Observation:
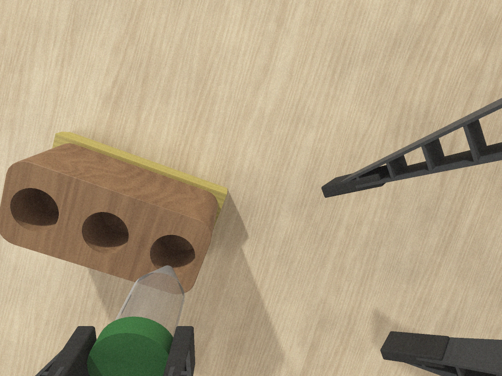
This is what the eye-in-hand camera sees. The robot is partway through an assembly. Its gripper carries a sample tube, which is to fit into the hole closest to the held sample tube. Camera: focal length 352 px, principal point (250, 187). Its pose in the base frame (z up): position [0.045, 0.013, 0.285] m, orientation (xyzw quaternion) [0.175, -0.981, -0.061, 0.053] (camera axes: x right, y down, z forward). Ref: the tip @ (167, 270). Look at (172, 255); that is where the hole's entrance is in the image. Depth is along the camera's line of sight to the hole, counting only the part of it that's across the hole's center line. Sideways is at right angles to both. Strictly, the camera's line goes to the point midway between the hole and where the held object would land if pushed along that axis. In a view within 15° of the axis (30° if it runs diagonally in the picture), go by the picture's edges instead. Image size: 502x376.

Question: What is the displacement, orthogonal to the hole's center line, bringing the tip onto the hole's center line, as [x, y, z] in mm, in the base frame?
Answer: [0.7, -1.6, 0.3]
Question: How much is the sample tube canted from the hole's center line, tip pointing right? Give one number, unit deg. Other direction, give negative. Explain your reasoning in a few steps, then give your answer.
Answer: Tip at (167, 270)
50 mm back along its center line: (144, 329)
If it were straight, that would be at (144, 330)
The difference has a component of 0.1 px right
At about 2.27 px/mm, that's 0.1 / 2.27 = 0.0 mm
Its back end leans asin(0.0 / 50) = 0° that way
Answer: 0
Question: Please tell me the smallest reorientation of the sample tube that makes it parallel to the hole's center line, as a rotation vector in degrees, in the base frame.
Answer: [0, 0, 0]
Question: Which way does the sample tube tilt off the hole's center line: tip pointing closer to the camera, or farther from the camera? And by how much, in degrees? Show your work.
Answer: If it were straight, the sample tube would be seen about 33° from end-on
It's seen about 33° from end-on
Its back end leans 33 - 33 = 0°
Answer: 0°
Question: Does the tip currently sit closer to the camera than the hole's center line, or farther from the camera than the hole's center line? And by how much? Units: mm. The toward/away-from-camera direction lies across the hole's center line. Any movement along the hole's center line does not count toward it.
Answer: 1.6 mm farther
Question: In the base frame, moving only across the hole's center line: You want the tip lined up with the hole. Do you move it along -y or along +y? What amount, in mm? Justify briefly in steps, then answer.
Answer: Move right ≈ -0.8 mm, along [-1.00, 0.03, -0.01]
Move farther from the camera ≈ -1.6 mm, along [0.03, 0.98, -0.18]
y: -0.8 × 0.03 + -1.6 × 0.98 = -1.6 mm
Answer: 1.6 mm -y
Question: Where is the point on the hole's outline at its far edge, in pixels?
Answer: (165, 273)
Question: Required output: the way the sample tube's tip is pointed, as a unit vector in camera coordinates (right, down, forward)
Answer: [-0.02, -0.30, 0.95]
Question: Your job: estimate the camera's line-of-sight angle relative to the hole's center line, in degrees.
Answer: 31
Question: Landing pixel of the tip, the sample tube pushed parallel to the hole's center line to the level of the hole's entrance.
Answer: (172, 257)
